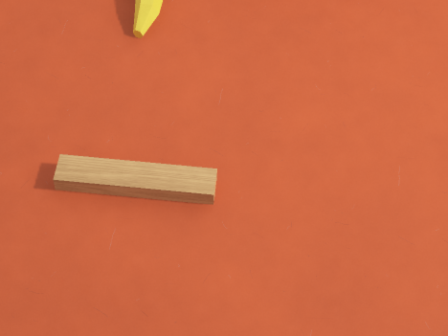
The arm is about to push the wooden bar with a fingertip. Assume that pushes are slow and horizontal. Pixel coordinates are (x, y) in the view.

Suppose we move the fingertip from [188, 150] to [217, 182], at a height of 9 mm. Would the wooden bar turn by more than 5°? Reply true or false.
true
